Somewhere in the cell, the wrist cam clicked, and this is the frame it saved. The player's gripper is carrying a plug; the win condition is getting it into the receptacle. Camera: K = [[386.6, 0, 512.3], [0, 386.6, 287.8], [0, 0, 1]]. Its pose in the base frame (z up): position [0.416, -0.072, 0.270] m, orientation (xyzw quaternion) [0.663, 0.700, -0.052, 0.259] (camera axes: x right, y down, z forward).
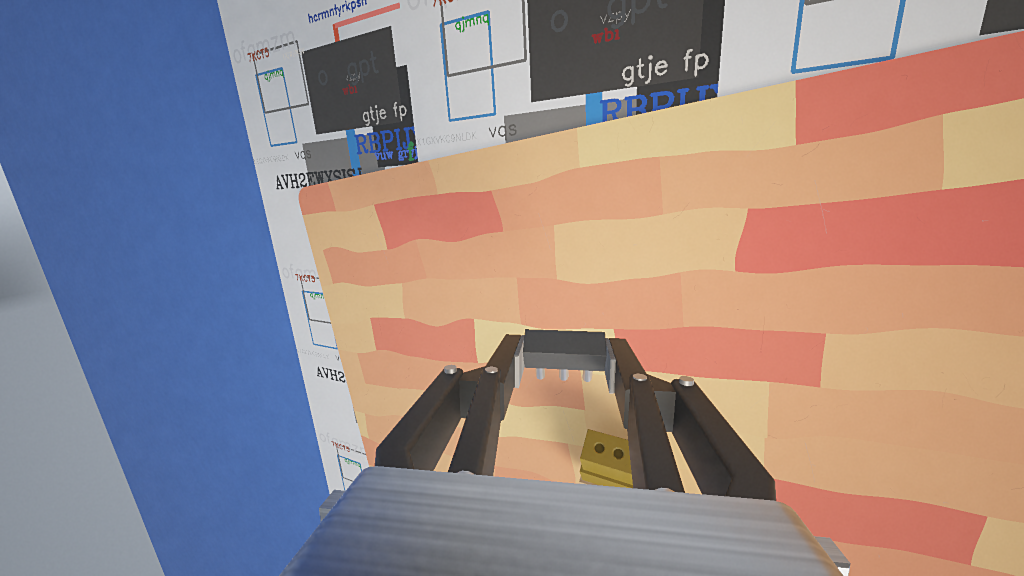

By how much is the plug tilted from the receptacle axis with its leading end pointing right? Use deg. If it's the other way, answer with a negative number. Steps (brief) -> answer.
Leading end at (563, 376)
30 mm back along its center line: (564, 345)
If it were straight, that would be at (554, 343)
The difference has a component of 9.7 px right
At about 2.17 px/mm, that's 9.7 / 2.17 = 4.5 mm
Its back end leans asin(4.5 / 30) = 9° that way, so its leading end points left
=> -9
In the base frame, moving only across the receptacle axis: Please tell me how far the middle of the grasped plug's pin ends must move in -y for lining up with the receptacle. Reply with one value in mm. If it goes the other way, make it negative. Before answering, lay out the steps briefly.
Move right ≈ 21.2 mm, along [-0.22, 0.91, -0.36]
Move away from the camera ≈ -13.1 mm, along [-0.48, -0.42, -0.77]
y: 21.2 × 0.91 + -13.1 × -0.42 = 24.8 mm
=> -24.8
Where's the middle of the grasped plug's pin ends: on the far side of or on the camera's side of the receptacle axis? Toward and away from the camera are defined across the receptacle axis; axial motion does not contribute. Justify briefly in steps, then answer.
Leading end at (563, 376), receptacle at (618, 453)
Gap along the axis ≈ 79.6 mm
Pushed straight in, it lands at (581, 438)
Its miss has a component of 20.6 px away from the camera
Scale that way ≈ 1.57 px/mm
Offset = 20.6 / 1.57 = 13.1 mm
=> far side
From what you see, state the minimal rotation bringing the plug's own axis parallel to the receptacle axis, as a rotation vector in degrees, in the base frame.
[5, 1, 8]
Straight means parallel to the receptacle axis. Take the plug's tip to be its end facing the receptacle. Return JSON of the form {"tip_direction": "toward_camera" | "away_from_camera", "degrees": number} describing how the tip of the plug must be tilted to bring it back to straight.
{"tip_direction": "toward_camera", "degrees": 3}
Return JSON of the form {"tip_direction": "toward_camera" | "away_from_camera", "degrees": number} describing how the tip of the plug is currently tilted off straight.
{"tip_direction": "away_from_camera", "degrees": 3}
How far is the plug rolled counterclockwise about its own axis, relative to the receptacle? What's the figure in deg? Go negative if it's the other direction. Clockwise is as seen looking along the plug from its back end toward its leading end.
15
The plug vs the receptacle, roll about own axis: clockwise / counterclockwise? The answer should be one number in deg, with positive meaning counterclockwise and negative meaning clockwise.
15
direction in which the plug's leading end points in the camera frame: [0.09, 0.65, 0.75]
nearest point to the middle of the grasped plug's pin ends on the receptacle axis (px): (610, 392)
